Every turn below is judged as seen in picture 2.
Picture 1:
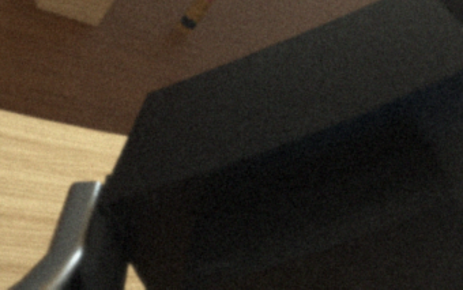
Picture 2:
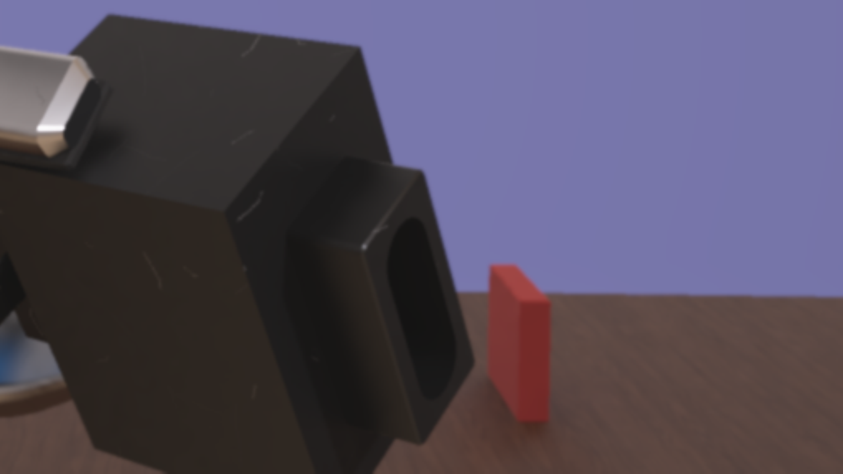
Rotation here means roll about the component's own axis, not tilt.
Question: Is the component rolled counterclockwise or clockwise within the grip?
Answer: Clockwise

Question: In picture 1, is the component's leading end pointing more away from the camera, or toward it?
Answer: Away

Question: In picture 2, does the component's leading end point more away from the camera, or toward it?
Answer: Toward

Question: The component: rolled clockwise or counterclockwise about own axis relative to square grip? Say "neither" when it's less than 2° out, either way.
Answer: Clockwise
